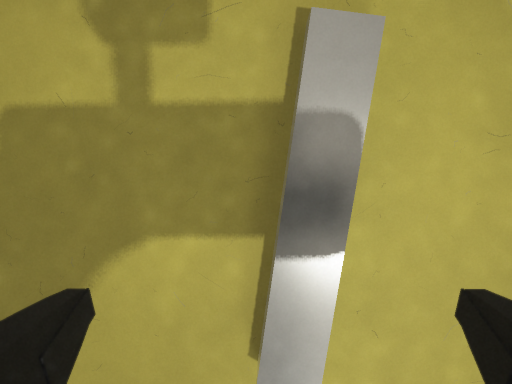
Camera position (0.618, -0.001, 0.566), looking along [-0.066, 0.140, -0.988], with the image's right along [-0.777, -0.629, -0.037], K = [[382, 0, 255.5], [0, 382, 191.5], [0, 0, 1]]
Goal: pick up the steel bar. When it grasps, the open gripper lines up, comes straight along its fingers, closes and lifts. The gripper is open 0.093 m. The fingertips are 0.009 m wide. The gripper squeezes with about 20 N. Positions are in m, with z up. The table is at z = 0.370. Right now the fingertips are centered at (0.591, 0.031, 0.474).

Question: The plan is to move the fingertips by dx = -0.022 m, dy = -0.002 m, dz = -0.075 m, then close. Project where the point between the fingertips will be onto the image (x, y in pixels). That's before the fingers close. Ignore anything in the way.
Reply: (312, 255)

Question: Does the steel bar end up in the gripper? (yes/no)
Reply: no

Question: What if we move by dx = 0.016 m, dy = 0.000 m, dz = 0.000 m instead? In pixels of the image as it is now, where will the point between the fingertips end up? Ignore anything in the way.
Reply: (223, 263)

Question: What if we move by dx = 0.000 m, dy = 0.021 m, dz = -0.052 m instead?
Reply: (236, 284)

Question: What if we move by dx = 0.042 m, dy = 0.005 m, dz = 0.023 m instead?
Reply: (85, 239)

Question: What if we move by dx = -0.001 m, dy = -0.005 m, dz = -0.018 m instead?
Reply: (285, 264)
